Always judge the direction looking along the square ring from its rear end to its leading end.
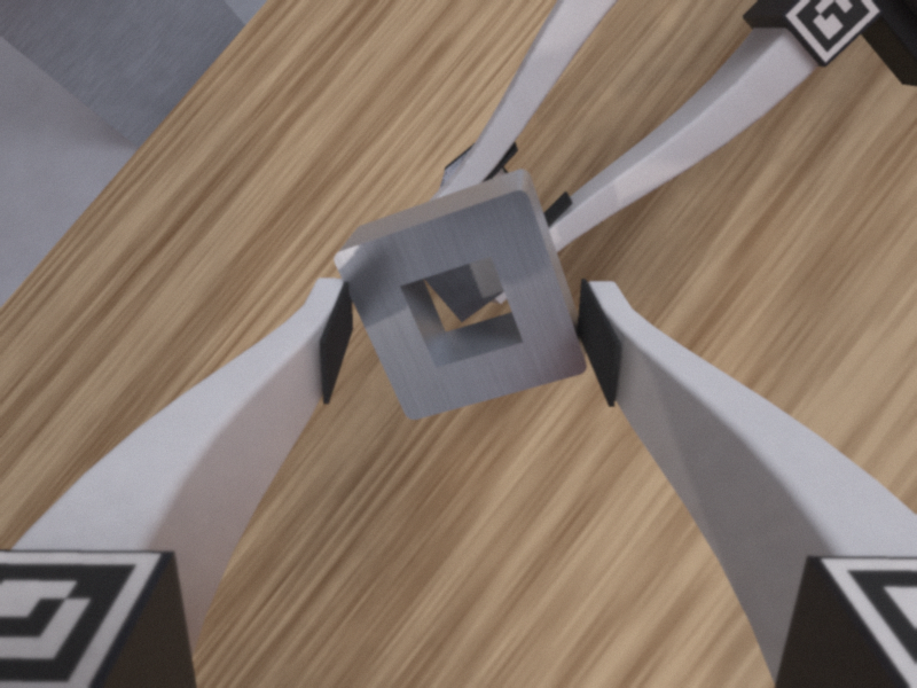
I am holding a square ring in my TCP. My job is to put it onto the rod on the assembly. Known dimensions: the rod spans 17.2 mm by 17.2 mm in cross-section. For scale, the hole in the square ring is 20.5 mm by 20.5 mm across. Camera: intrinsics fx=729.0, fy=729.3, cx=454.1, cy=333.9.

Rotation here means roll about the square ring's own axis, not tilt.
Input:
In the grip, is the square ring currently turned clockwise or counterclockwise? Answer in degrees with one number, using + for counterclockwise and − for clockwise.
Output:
+22
